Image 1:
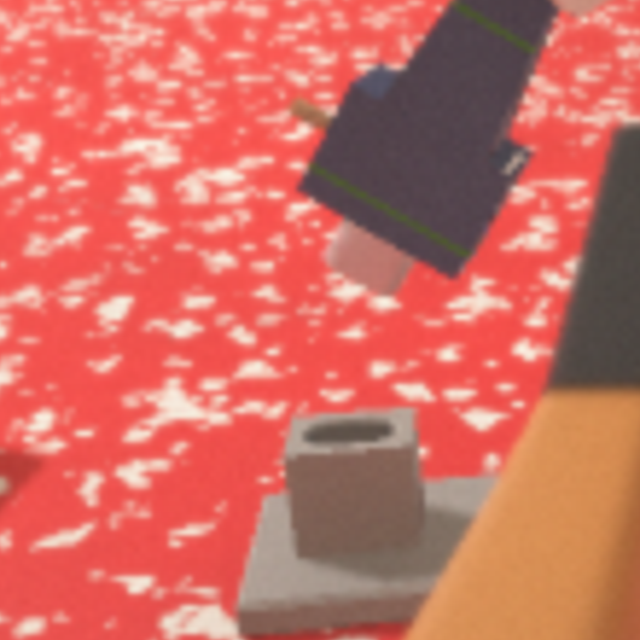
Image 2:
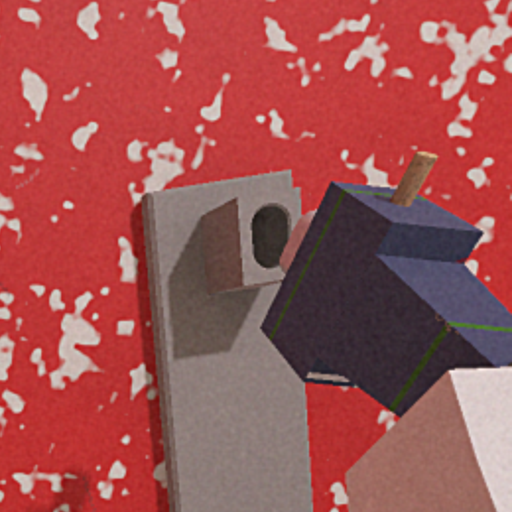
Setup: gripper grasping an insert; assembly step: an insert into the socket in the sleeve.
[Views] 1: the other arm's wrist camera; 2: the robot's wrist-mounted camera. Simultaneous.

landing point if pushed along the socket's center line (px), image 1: (380, 460)
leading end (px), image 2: (304, 242)
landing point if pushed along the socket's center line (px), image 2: (223, 268)
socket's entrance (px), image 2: (271, 236)
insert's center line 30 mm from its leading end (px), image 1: (467, 79)
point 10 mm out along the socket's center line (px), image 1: (343, 365)
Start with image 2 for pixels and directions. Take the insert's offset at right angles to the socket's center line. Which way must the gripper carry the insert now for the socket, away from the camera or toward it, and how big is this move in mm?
Away from the camera, 10.1 mm.
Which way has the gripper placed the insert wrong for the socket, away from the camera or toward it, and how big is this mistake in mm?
Toward the camera, 10.1 mm.
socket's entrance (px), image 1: (350, 430)
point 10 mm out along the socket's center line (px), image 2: (302, 225)
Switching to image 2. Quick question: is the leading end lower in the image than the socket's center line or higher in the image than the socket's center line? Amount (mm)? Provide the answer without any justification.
lower, 2.7 mm
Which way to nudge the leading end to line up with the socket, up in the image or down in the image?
up
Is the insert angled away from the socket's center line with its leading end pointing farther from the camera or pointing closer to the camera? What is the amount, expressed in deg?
farther, 13°
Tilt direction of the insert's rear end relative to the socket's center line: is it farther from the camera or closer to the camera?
closer
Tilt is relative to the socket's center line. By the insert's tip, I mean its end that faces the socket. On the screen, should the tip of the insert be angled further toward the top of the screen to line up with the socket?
No
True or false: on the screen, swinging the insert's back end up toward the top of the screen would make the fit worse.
False
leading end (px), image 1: (360, 274)
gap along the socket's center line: 26.7 mm
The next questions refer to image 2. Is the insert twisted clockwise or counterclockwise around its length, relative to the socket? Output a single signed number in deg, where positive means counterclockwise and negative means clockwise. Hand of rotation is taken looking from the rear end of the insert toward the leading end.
-15
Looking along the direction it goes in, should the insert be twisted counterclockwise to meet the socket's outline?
Yes.
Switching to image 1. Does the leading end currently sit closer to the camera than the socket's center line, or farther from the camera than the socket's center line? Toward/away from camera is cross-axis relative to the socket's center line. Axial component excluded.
closer
